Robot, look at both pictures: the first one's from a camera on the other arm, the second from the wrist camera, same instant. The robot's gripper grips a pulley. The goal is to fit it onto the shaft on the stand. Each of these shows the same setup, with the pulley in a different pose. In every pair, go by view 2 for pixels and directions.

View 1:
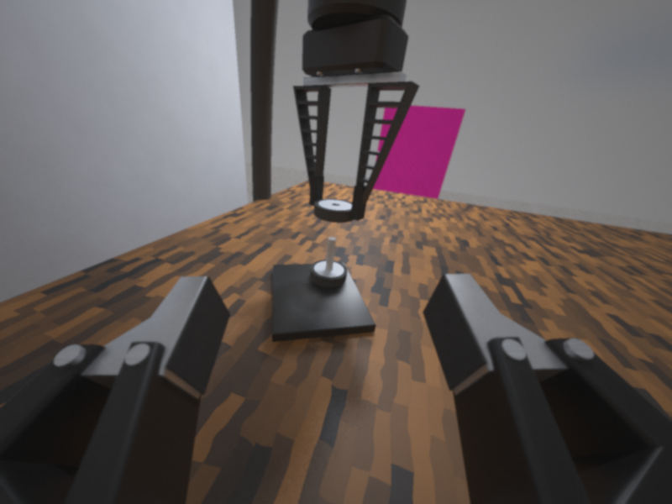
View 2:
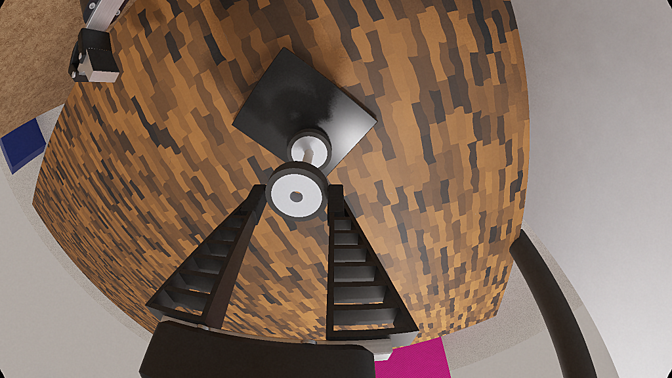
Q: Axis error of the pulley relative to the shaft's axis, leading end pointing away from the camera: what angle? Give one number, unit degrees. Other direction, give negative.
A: 0
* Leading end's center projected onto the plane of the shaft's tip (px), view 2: (303, 170)

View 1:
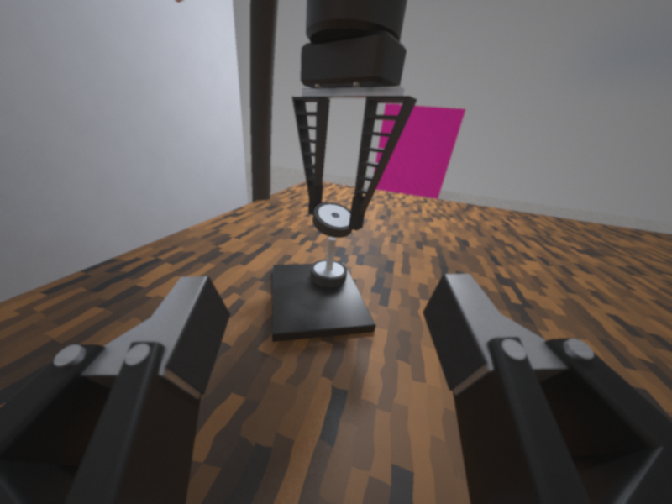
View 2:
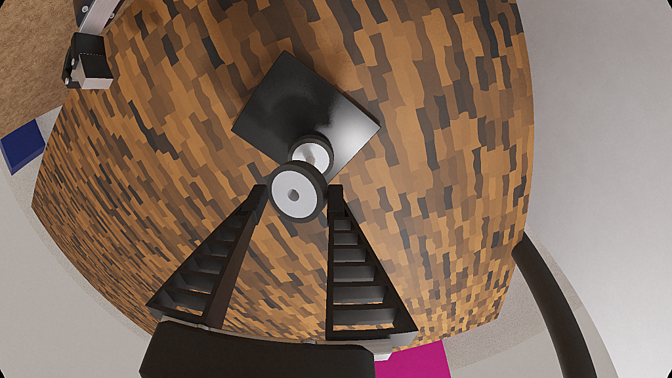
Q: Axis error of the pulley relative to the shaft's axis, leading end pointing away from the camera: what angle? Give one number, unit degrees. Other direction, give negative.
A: 3
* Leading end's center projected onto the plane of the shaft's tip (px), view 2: (303, 176)

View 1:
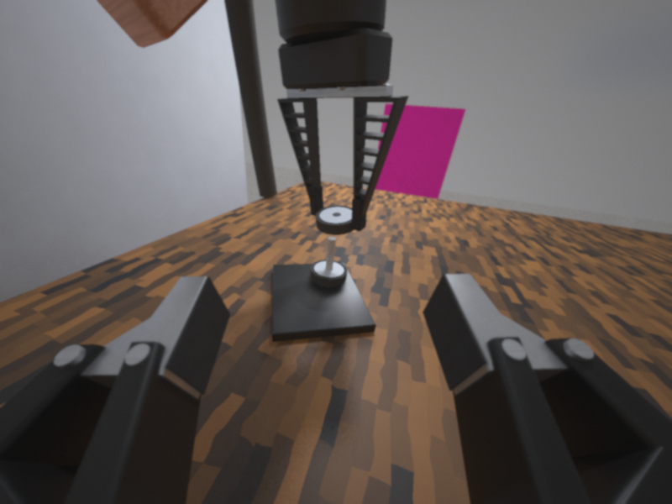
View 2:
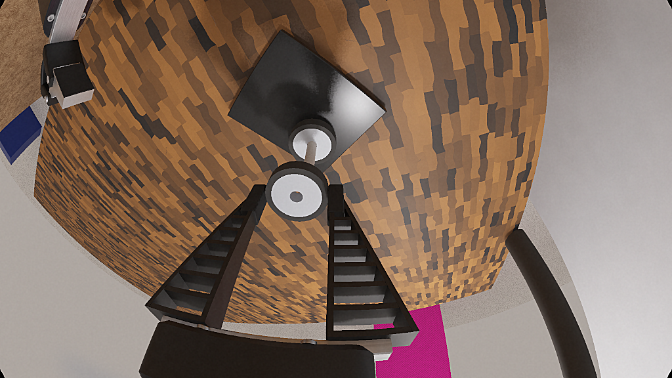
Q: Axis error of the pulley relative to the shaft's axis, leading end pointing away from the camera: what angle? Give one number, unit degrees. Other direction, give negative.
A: 11
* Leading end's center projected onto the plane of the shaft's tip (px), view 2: (301, 172)
